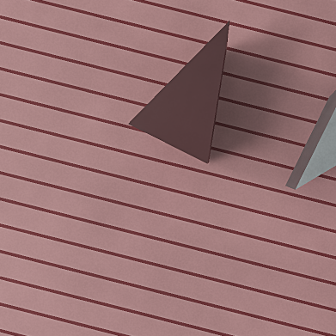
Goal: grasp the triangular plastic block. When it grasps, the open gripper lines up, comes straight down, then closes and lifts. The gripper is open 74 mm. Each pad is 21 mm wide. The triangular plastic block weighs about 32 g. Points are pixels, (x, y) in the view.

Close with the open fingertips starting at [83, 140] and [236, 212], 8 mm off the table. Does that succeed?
No
